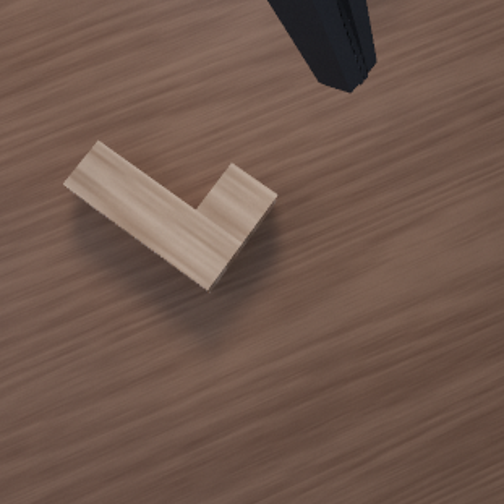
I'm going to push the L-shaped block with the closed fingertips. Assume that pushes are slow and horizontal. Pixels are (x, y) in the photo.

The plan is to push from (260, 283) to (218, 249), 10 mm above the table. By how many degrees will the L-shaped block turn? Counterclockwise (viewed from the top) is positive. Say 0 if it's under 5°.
0
